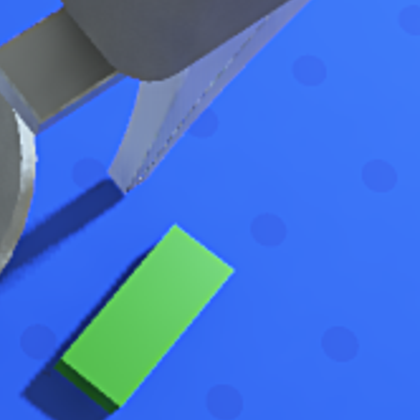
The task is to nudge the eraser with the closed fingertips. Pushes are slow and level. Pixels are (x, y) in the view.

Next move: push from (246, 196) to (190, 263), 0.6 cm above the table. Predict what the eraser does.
It slides along with almost no turn.
